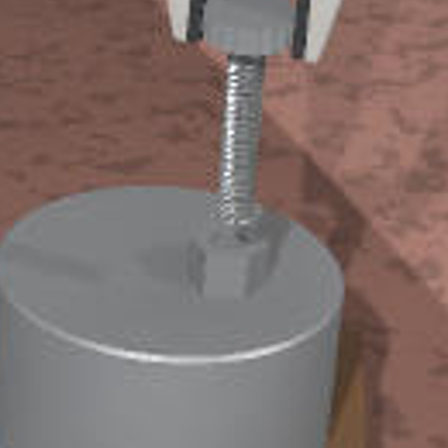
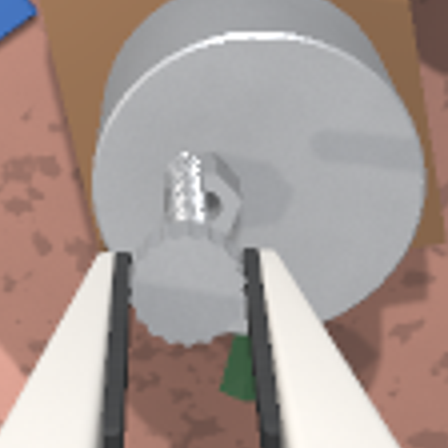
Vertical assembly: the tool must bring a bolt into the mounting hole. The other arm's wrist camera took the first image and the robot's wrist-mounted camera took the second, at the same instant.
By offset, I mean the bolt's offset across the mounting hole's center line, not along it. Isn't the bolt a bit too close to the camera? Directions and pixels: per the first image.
Yes
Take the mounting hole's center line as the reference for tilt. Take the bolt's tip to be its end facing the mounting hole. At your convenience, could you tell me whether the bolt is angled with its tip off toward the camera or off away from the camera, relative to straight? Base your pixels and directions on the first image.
Away
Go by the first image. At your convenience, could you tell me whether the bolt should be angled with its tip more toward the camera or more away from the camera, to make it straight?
Toward
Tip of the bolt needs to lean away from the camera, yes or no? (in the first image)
No
